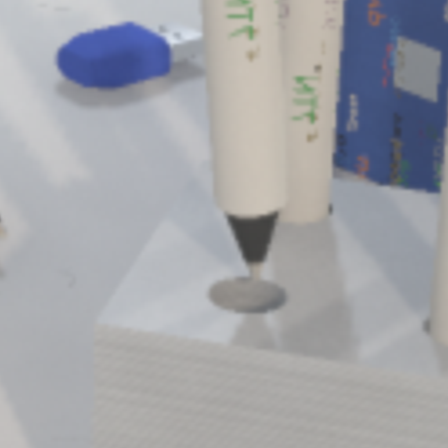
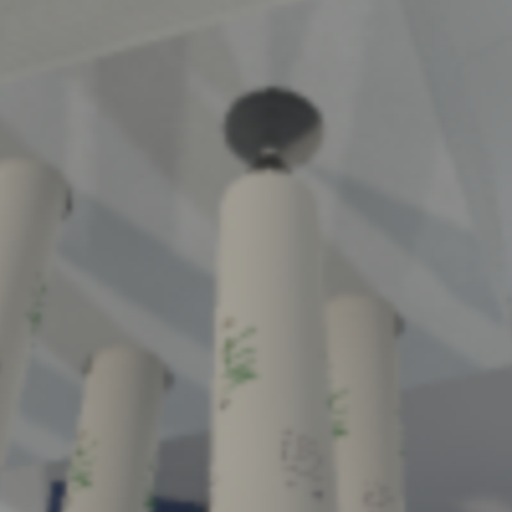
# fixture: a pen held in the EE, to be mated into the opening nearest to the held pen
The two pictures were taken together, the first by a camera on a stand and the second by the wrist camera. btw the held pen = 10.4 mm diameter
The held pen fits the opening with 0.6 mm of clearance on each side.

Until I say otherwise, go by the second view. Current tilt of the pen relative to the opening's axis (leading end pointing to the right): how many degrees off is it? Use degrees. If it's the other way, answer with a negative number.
-3

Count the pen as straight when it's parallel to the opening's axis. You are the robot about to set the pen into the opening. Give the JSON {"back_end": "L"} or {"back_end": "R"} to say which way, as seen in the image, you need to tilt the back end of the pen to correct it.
{"back_end": "L"}

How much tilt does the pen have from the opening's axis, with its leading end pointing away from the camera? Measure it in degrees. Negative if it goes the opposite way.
6

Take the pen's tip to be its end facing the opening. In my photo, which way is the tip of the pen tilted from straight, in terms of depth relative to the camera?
Away from the camera
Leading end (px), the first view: (256, 279)
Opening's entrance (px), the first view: (247, 295)
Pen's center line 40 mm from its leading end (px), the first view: (240, 18)
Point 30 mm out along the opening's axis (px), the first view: (257, 99)
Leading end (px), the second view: (268, 151)
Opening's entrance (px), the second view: (273, 130)
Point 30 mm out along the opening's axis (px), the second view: (259, 307)
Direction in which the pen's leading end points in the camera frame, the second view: [-0.09, -0.50, 0.86]
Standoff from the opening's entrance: 2.2 mm
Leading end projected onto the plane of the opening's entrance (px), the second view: (269, 139)
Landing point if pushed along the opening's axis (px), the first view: (255, 292)
